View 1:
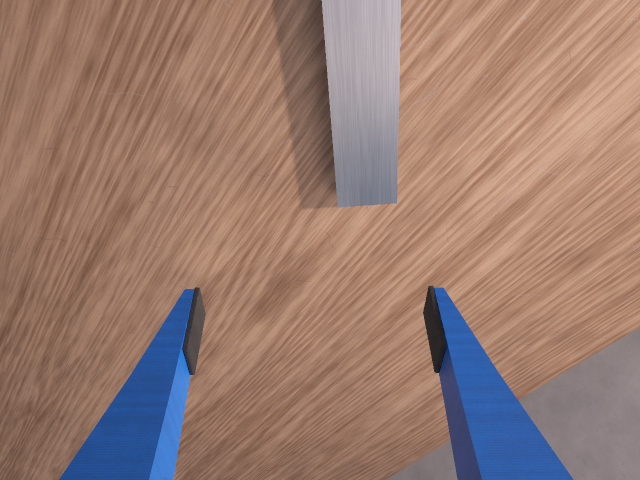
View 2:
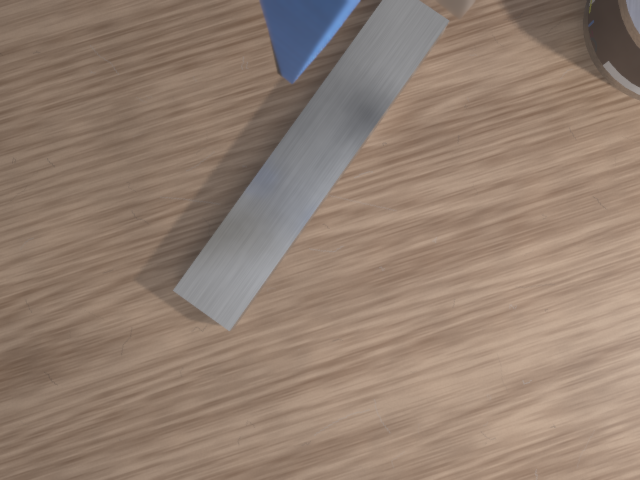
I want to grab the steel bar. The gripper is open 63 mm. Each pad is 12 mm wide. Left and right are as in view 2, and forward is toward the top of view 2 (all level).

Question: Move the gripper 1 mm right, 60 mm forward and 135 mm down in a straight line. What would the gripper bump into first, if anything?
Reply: Nothing
